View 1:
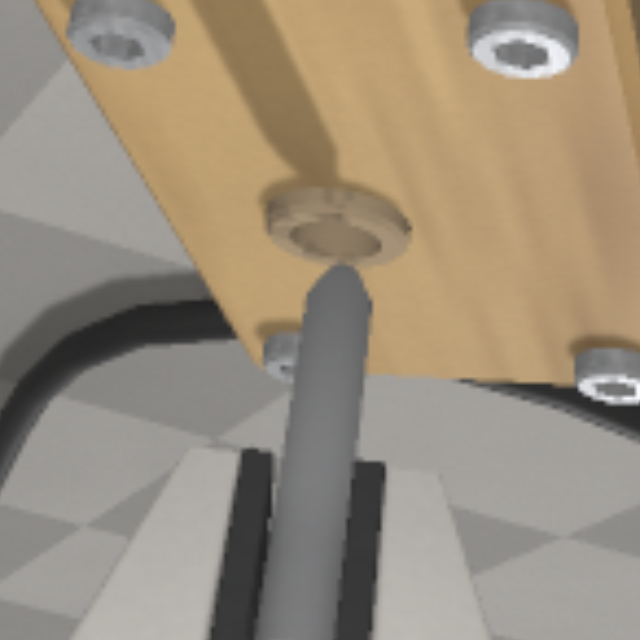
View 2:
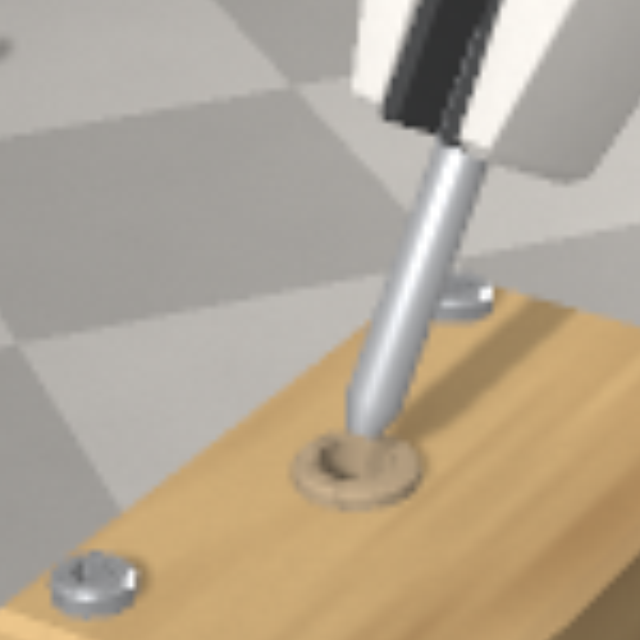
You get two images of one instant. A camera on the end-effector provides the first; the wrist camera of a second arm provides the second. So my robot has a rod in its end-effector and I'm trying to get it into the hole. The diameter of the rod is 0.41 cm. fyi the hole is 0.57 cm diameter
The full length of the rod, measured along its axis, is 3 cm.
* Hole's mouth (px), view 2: (356, 459)
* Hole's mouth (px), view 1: (335, 240)
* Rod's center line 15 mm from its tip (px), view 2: (434, 230)
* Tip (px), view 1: (342, 278)
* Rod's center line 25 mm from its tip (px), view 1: (301, 596)
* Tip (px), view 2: (362, 433)
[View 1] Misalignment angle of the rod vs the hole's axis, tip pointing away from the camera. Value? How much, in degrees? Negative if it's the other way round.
+30
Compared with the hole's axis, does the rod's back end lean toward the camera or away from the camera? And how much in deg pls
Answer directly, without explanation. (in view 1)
Toward, 30°
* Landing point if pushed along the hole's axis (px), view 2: (362, 463)
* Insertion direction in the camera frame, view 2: [0.04, 0.96, 0.27]
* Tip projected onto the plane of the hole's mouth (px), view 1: (346, 242)
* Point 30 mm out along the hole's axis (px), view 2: (345, 67)
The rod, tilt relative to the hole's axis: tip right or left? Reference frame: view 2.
Left
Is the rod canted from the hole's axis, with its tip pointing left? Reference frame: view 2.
Yes
